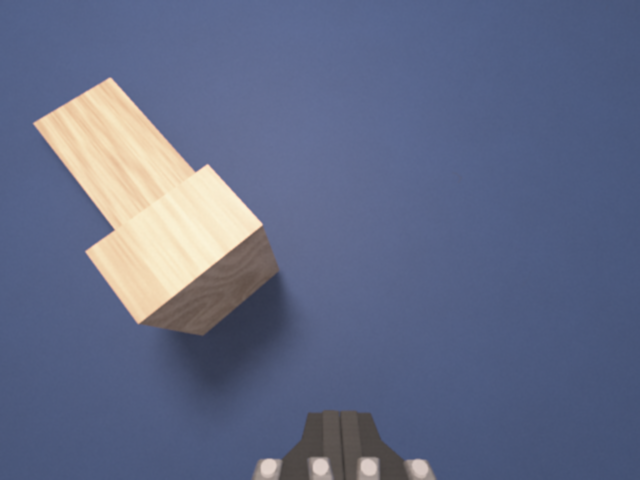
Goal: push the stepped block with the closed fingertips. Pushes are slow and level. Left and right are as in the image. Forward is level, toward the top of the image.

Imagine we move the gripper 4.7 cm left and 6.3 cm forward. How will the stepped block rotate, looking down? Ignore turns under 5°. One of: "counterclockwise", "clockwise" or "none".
none
